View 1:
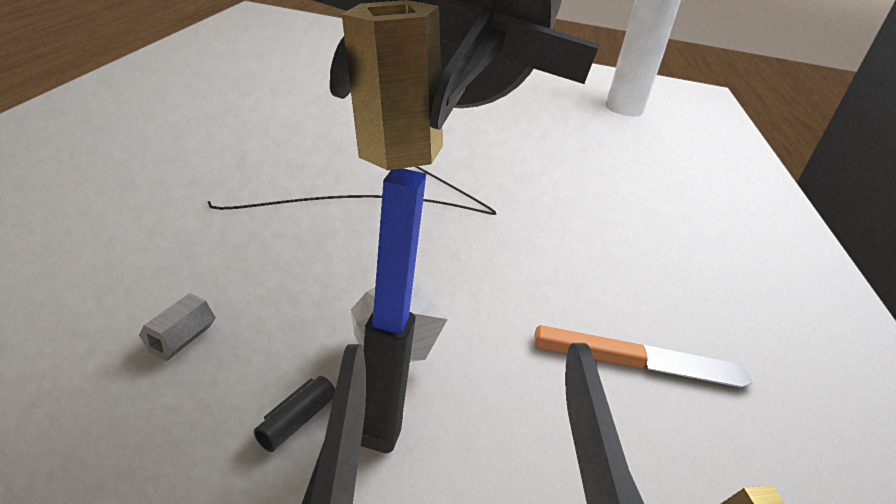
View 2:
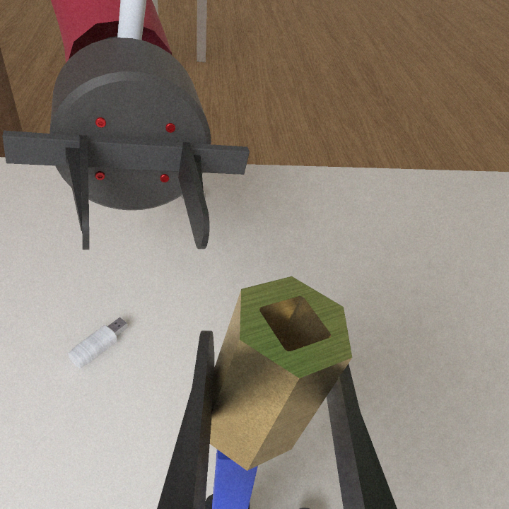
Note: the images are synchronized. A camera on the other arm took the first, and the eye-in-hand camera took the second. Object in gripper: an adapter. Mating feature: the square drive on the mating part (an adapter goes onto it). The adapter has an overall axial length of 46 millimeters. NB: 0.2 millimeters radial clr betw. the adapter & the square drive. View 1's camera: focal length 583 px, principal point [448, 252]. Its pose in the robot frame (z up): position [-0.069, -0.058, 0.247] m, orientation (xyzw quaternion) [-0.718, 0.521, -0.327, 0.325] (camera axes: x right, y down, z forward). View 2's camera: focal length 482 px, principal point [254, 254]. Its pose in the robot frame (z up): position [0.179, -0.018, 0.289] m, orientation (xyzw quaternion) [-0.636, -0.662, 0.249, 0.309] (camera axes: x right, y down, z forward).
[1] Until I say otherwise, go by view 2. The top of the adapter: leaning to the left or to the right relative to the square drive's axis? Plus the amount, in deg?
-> 8.8° right
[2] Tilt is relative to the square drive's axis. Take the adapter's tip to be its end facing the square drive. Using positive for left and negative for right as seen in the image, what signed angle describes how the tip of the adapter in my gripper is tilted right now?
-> 8.8°
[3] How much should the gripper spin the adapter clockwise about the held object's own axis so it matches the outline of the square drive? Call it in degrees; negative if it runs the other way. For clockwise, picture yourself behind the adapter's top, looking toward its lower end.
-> 29.6
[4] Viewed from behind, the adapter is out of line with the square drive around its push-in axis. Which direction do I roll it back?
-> Clockwise
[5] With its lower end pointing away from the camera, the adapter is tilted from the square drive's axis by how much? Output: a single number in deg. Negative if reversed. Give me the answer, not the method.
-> -1.9
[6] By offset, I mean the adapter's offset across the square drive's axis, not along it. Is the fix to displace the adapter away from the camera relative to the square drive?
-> No
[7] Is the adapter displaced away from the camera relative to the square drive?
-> Yes
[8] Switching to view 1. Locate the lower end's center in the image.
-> [401, 152]
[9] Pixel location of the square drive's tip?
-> [405, 177]
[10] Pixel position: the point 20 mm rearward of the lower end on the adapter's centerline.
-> [397, 95]
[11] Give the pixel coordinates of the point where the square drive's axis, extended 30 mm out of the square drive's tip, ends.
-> [413, 96]
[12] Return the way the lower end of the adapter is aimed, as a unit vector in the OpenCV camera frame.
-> [0.02, 0.83, 0.56]
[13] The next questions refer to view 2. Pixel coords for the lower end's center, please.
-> [247, 419]
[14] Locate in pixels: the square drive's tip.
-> [238, 439]
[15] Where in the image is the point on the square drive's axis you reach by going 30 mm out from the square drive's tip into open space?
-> [246, 386]
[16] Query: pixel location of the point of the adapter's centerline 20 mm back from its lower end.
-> [265, 383]
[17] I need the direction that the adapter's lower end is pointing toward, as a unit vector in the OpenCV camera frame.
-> [-0.25, 0.71, 0.66]
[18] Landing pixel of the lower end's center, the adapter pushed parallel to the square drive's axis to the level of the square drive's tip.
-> [245, 435]
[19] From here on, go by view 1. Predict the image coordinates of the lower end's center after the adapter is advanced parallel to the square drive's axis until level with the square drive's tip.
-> [399, 177]
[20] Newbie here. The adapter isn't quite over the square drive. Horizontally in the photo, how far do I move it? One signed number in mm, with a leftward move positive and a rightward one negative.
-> -2.1 mm
